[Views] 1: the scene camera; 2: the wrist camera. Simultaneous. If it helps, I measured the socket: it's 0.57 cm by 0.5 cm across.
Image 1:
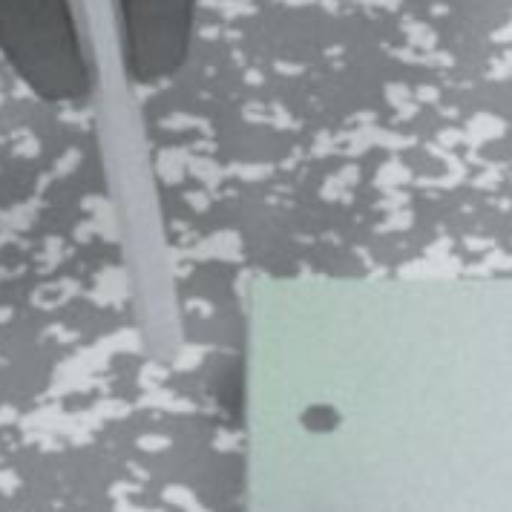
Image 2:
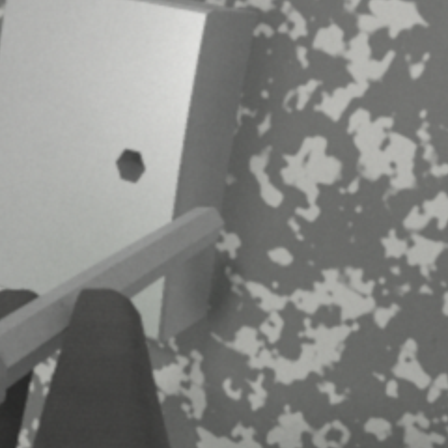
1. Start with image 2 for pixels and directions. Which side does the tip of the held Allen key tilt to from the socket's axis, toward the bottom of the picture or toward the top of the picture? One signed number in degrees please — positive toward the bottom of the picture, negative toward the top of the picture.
-3
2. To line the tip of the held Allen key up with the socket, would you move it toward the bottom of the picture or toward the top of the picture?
up
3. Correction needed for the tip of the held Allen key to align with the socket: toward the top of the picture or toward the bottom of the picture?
up
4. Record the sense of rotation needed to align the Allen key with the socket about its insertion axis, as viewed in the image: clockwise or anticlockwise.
clockwise
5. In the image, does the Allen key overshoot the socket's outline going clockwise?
No.
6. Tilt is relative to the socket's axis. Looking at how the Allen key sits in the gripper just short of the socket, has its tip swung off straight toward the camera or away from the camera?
Its tip has swung 6° away from the camera.
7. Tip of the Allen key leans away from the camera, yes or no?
Yes
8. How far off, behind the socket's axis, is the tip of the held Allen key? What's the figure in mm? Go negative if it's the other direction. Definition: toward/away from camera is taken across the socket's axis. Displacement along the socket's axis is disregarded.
-15.3
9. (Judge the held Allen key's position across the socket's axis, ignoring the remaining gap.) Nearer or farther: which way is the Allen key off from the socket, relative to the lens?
Nearer
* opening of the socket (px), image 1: [320, 418]
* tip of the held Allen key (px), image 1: [163, 351]
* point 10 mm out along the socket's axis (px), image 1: [321, 358]
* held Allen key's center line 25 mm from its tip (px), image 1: [132, 191]
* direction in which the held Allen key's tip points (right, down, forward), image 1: [0.07, 0.71, 0.70]
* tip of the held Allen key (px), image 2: [207, 222]
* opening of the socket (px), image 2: [130, 165]
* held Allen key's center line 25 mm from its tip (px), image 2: [132, 269]
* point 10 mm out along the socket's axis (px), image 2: [94, 175]
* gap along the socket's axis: 8.7 mm
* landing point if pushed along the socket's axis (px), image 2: [234, 211]
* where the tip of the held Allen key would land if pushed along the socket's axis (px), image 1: [166, 404]
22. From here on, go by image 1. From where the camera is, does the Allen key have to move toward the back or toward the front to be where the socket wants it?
front
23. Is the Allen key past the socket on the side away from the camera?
Yes
